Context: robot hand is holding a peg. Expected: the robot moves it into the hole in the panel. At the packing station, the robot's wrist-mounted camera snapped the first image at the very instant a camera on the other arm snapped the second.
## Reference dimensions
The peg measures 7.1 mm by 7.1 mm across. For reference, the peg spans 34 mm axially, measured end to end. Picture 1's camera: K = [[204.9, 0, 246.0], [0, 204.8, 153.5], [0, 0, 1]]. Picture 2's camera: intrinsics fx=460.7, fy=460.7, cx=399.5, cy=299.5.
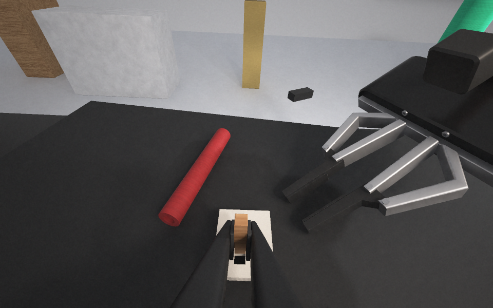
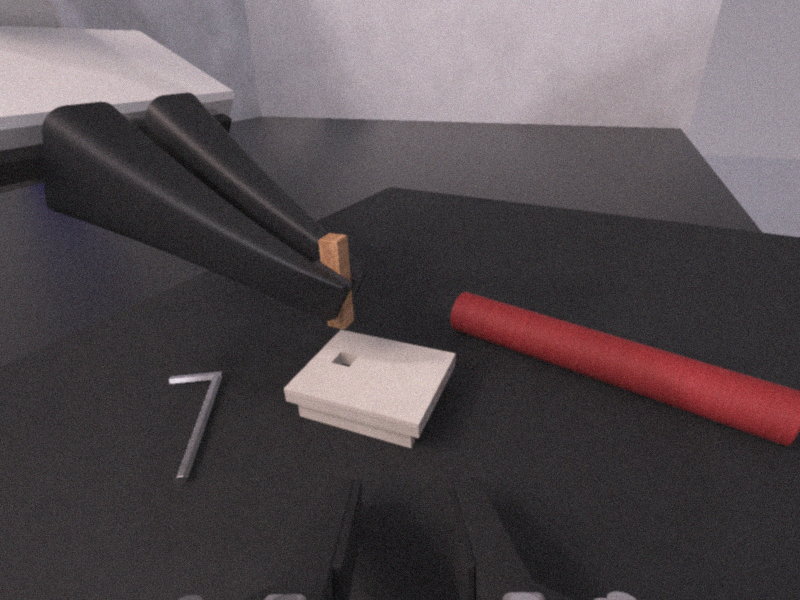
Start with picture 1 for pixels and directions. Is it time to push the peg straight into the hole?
Yes. It's lined up and straight, so guide it straight in.
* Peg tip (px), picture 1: [240, 248]
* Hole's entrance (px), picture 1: [239, 258]
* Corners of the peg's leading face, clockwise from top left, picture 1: [235, 242], [245, 242], [245, 254], [234, 253]
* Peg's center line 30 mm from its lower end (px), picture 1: [241, 223]
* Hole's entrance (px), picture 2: [345, 359]
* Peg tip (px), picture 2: [341, 323]
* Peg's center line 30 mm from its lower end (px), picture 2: [334, 249]
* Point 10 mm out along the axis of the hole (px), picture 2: [343, 337]
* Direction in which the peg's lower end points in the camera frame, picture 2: [0.02, 0.88, 0.47]
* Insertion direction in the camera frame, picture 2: [0.02, 0.88, 0.47]
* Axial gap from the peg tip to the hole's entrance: 16.0 mm
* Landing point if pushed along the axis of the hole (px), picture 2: [344, 358]
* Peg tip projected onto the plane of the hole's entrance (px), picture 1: [239, 258]
